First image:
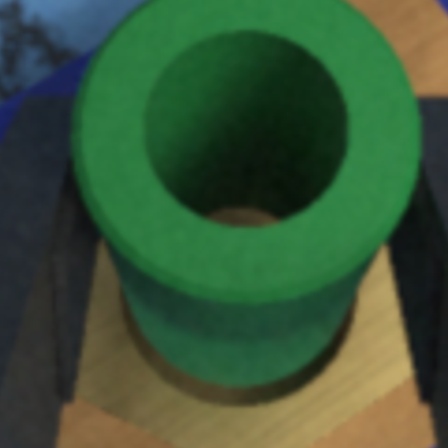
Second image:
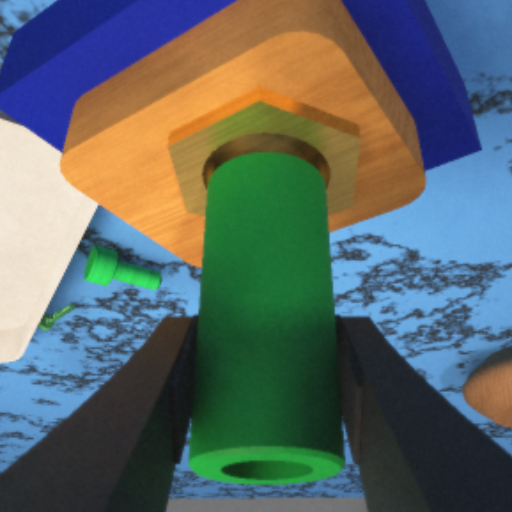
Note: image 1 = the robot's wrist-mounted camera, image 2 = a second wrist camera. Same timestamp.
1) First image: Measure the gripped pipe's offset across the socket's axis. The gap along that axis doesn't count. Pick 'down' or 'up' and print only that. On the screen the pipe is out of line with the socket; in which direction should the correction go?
down

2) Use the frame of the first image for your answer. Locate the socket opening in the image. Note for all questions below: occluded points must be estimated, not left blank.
x=238, y=285

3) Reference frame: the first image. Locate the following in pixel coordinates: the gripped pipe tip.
x=238, y=272

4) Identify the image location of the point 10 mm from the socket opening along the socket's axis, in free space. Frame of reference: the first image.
x=239, y=273

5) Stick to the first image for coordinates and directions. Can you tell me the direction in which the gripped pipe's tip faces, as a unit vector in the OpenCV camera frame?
[0.00, 0.30, 0.95]

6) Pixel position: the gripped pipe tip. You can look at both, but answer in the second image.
x=266, y=192

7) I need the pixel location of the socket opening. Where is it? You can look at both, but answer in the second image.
x=266, y=178

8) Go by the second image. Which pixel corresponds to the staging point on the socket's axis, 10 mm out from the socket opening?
x=266, y=207

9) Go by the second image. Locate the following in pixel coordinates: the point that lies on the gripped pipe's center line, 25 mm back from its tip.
x=266, y=270

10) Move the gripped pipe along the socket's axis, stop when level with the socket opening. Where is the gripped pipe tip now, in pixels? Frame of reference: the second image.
x=266, y=181

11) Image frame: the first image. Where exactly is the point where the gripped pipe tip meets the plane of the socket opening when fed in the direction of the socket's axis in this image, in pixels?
x=238, y=277
